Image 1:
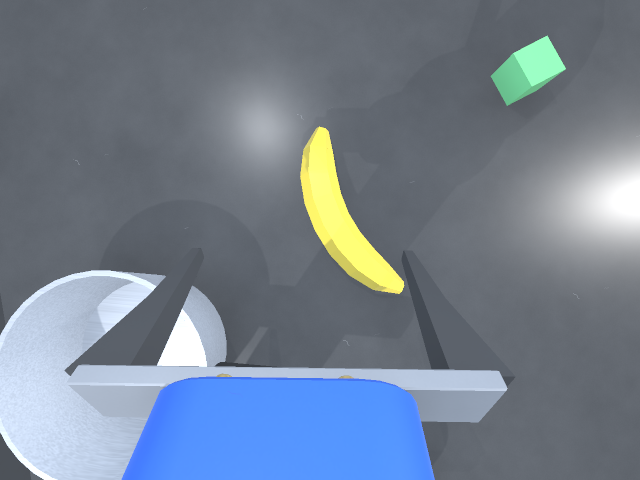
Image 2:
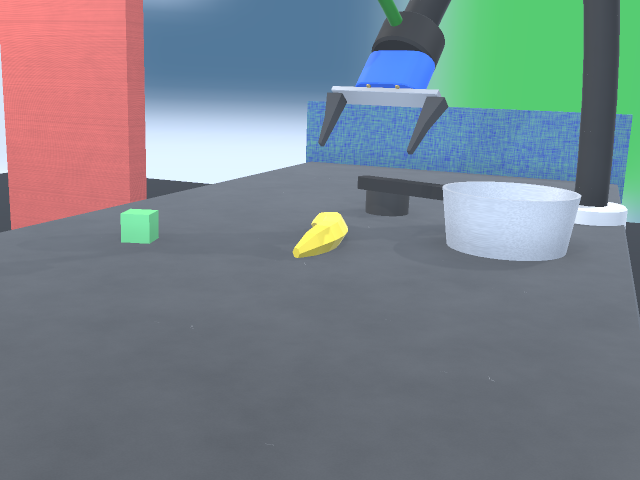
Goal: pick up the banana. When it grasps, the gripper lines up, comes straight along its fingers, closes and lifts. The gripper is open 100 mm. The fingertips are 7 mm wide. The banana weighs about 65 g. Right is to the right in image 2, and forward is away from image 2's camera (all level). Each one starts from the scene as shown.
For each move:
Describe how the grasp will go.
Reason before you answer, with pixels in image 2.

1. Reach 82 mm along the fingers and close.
Open fingertips: (291, 210) and (378, 223)
Their height above the table: 34 mm
Way in: clear.
Between the pads: nothing. They close 8 mm short of it.
Answer: The fingers miss it, and close on air.

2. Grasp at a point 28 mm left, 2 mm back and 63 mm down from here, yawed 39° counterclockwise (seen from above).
Open fingertips: (285, 208) and (381, 210)
Their height above the table: 34 mm
Way in: clear.
Between the pads: nothing. They close 7 mm short of it.
Answer: The fingers miss it, and close on air.

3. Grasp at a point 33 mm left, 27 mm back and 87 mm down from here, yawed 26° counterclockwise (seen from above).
Open fingertips: (278, 233) and (377, 239)
Their height above the table: 10 mm
Way in: clear.
The fingers overlap it by 24 mm from their tips.
Width at the pads: 30 mm
Once gripped, the pads press on it about 10° from head-on.
Weight: about 65 g
Center of mass: (327, 231)
The pads can hold that.
Answer: It's held firmly, and lifts cleanly.
